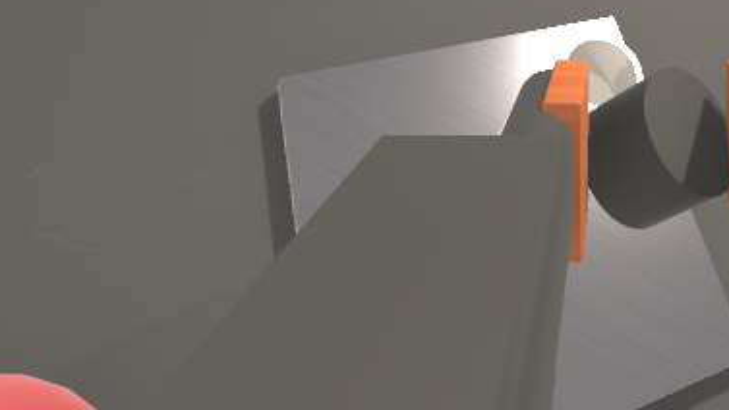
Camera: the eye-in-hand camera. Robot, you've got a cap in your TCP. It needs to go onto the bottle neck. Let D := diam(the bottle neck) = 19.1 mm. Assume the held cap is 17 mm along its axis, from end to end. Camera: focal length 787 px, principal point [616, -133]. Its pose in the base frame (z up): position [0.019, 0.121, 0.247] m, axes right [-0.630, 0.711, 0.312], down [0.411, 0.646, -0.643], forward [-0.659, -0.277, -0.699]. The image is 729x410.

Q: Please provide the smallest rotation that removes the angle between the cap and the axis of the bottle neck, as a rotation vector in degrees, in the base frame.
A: [16, 18, 0]
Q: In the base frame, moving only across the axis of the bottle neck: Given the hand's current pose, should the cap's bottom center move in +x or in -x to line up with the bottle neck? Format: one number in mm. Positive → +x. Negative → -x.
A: -16
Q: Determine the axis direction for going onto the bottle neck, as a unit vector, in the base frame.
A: [0.00, 0.00, -1.00]
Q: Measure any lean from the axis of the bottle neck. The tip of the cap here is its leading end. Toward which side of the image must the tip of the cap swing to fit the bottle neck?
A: Right
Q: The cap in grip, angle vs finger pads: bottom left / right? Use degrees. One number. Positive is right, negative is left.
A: -42
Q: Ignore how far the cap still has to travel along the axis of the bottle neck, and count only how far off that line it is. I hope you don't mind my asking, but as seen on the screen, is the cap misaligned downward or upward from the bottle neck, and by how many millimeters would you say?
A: Downward, 23 mm
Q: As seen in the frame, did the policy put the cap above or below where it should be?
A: Below
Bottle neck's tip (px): [601, 72]
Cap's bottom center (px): [625, 164]
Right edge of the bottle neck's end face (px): [643, 79]
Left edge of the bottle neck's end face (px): [558, 65]
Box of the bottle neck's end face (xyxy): [558, 32, 643, 114]
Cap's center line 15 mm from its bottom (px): [683, 134]
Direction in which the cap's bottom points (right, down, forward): [-0.67, 0.55, 0.51]
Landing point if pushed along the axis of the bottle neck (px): [609, 183]
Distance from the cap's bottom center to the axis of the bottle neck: 23 mm
